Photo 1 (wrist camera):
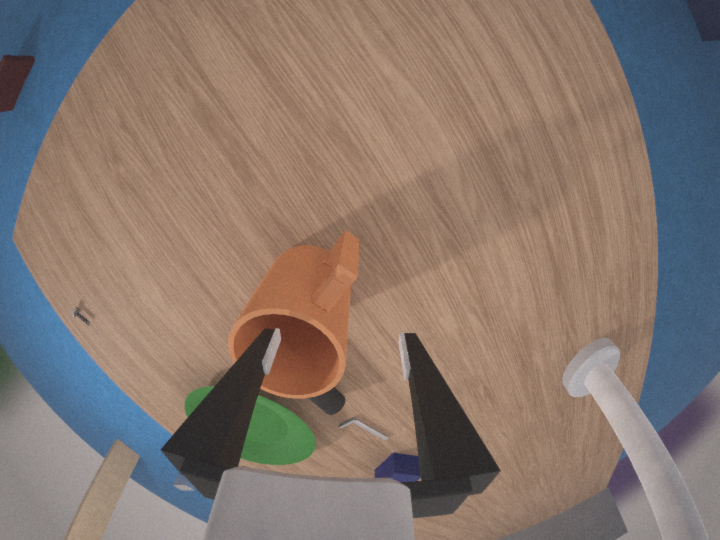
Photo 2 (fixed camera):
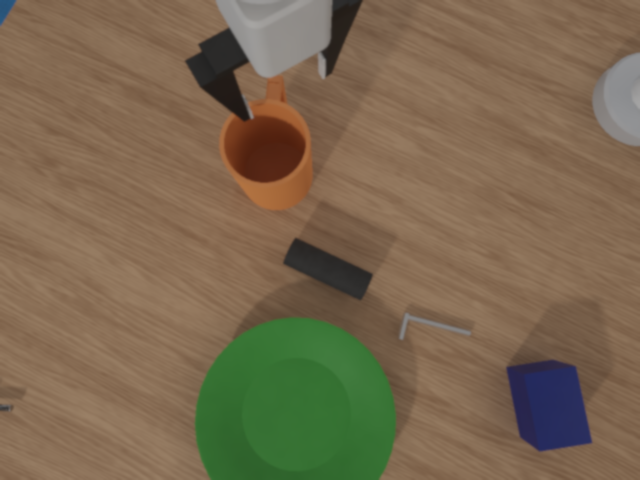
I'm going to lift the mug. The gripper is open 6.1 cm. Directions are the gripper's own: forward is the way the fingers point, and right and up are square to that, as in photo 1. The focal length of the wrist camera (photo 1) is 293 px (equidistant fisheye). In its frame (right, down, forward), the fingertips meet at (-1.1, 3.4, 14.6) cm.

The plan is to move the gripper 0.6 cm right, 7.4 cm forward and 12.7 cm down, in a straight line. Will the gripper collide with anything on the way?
Yes

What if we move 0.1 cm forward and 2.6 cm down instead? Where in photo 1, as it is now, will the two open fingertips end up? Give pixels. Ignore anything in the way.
(287, 367) and (394, 371)

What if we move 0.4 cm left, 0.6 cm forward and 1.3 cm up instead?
(272, 305) and (391, 309)

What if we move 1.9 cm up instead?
(275, 302) and (402, 305)

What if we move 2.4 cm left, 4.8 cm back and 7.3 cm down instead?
(245, 473) and (349, 485)
